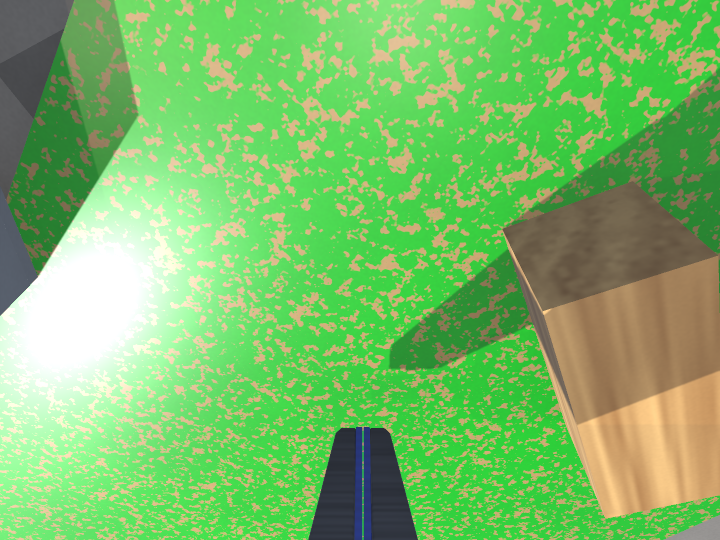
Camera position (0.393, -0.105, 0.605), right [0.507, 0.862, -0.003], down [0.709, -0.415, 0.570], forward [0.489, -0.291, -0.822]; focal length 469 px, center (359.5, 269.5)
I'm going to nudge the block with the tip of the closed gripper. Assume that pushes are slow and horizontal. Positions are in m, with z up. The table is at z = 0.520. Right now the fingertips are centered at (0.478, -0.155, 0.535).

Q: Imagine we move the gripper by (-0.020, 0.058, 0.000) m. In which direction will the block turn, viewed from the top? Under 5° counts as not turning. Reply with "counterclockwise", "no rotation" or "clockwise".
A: clockwise

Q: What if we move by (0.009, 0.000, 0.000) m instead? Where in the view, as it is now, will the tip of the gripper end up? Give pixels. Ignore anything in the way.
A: (381, 456)

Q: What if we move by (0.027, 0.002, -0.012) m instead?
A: (416, 446)

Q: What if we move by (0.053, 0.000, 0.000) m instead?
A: (451, 531)

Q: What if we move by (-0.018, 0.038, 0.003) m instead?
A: (483, 342)

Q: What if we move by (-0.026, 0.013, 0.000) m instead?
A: (352, 348)
